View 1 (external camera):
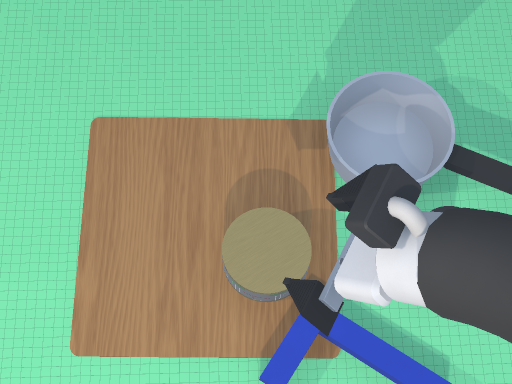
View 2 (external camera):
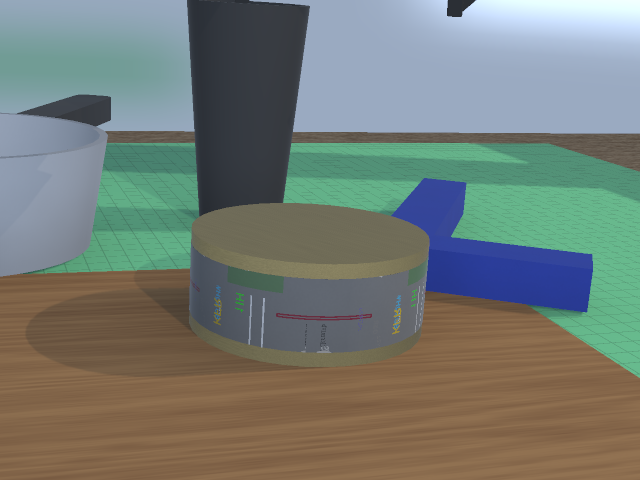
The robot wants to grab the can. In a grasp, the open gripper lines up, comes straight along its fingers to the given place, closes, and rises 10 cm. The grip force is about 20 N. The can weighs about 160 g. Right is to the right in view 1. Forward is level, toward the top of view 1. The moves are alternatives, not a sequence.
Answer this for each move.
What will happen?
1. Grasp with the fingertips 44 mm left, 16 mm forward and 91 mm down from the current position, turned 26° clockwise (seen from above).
A finger hits the can on the way in.
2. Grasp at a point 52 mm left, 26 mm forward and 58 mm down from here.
The fingers miss it, and close on air.
